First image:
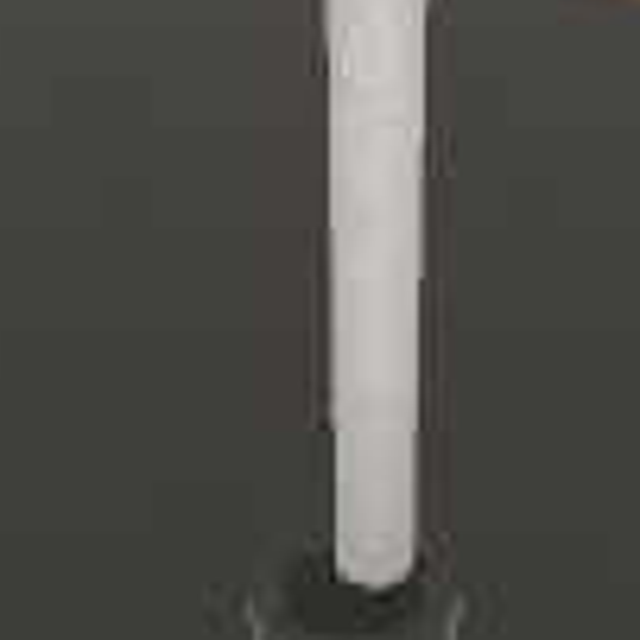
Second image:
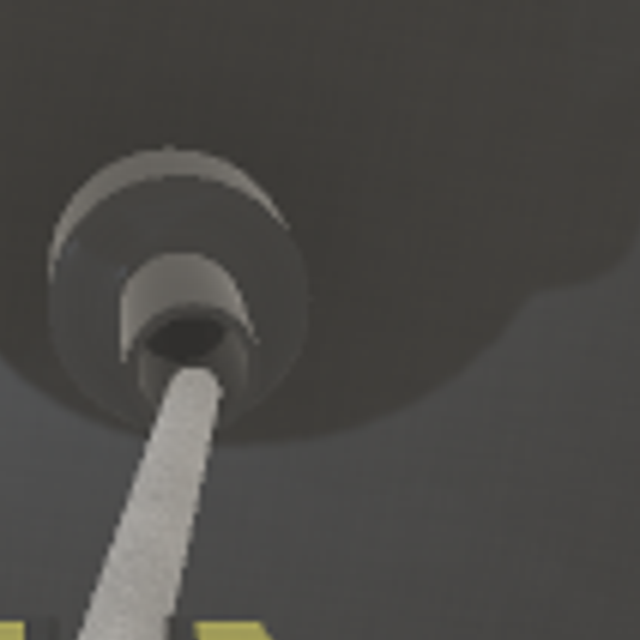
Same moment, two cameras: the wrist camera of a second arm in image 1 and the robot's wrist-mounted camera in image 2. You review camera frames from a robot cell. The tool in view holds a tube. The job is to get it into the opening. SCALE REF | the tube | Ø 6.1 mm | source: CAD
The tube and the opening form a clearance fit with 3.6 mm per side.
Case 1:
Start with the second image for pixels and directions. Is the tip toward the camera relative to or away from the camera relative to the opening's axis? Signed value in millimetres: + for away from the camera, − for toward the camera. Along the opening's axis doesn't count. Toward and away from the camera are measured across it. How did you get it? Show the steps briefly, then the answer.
The second image: tip at (194, 392), opening at (193, 370)
The first image: tip at (374, 560), opening at (354, 589)
Let g be the gap along the axis, d the offset away from the second image's camera, and s the offset to the right in the second image
s ≈ -0.5 mm
In the second image it looks 2.5 mm out along the axis: 0.26 g + 0.97 d = 2.5
In the first image it looks 2.1 mm out along the axis: 0.85 g + 0.42 d + 0.31 s = 2.1
Solving: g = 1.6 mm, d = 2.2 mm
Final answer: 2.2
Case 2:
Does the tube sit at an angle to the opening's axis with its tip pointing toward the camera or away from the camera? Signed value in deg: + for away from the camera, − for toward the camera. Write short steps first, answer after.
Tip at (194, 392)
50 mm back along its center line: (166, 490)
If it were straight, that would be at (223, 532)
The difference has a component of 51.5 px toward the camera
At about 10.08 px/mm, that's 51.5 / 10.08 = 5.1 mm
Its rear end leans asin(5.1 / 50) = 6° that way, so its tip points away from the camera
Final answer: 6
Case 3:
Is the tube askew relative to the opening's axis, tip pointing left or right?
right
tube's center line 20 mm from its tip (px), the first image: (375, 327)
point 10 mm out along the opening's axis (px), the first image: (351, 471)
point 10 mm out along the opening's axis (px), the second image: (198, 392)
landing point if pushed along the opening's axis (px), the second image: (193, 388)
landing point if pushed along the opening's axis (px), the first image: (375, 578)
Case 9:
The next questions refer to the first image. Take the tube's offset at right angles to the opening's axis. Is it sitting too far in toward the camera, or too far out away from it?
Too far out away from it
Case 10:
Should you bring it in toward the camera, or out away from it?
In toward the camera
